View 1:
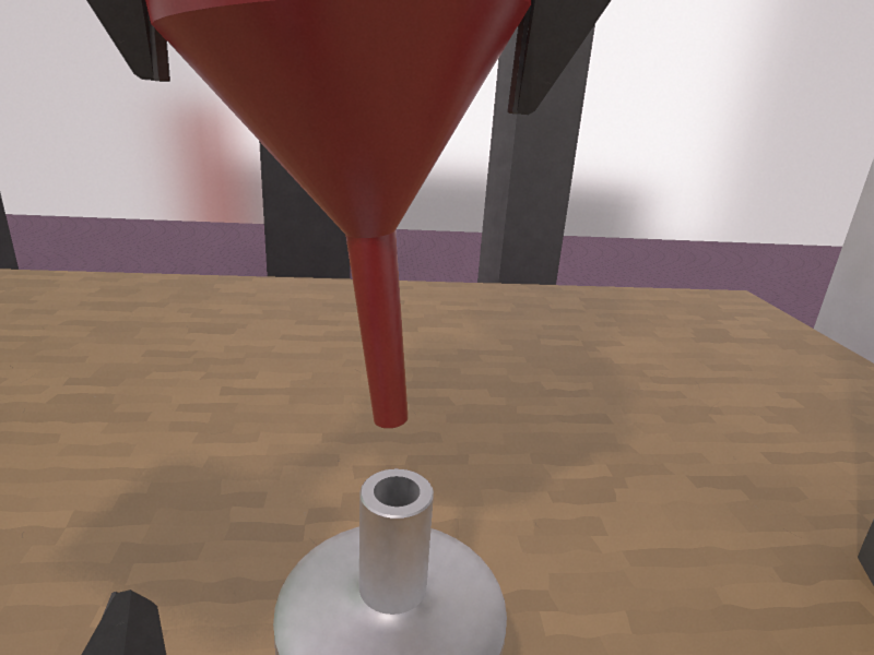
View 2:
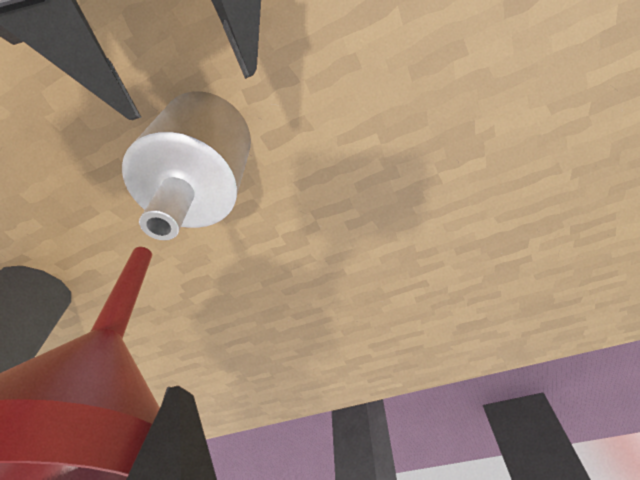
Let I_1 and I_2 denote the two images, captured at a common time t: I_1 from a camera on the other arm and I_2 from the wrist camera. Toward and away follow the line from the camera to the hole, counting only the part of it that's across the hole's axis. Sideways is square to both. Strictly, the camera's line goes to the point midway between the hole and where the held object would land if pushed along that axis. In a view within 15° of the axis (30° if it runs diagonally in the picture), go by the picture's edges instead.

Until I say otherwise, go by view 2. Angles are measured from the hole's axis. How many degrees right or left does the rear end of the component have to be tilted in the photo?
3° left.

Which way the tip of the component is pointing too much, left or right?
It points too much to the left.

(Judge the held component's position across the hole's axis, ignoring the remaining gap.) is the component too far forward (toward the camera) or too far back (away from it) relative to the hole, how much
too far forward, 2.7 mm

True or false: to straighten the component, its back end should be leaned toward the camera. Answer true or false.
false

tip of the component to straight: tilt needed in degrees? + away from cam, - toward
-6°
